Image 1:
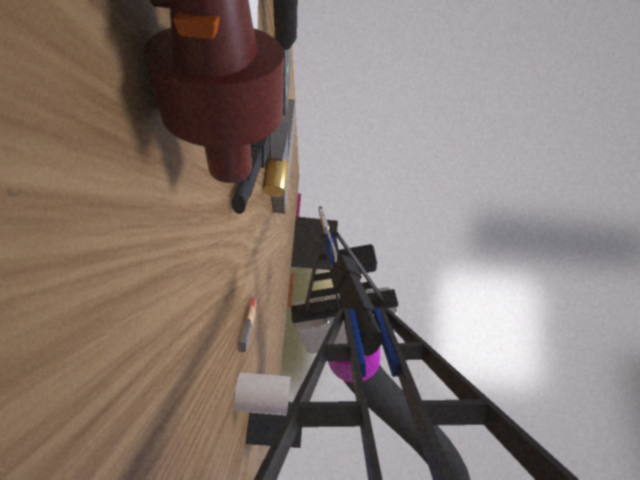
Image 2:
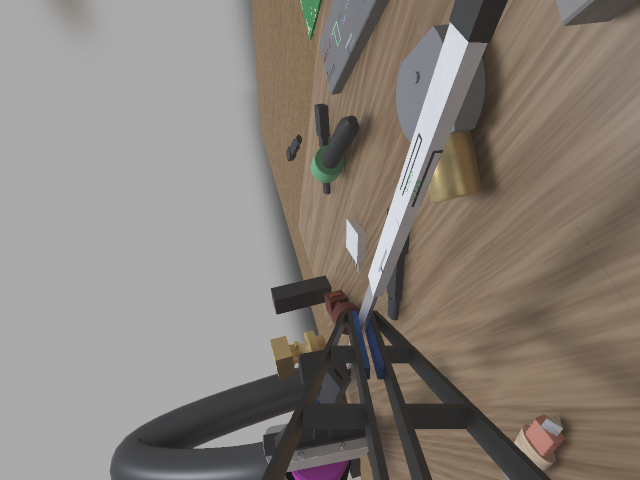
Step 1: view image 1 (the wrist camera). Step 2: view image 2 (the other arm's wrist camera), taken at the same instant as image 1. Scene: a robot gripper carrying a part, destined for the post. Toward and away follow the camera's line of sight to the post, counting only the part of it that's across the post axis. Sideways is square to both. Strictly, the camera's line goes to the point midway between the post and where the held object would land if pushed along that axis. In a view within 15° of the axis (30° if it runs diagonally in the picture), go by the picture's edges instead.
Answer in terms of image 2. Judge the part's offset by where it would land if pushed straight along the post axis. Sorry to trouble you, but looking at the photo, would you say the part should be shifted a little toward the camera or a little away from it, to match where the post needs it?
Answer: toward
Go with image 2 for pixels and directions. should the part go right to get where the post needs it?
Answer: yes
